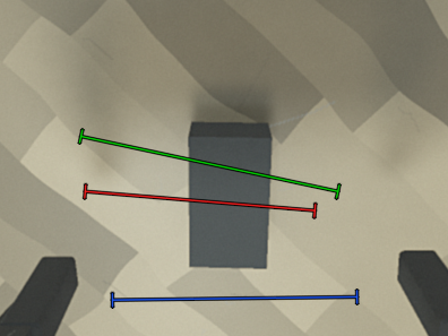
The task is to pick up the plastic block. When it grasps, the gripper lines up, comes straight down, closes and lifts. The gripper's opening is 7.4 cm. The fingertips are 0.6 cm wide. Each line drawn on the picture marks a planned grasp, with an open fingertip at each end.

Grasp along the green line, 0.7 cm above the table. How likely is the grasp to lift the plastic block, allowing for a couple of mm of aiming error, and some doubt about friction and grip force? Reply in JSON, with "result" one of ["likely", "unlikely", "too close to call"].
{"result": "likely"}
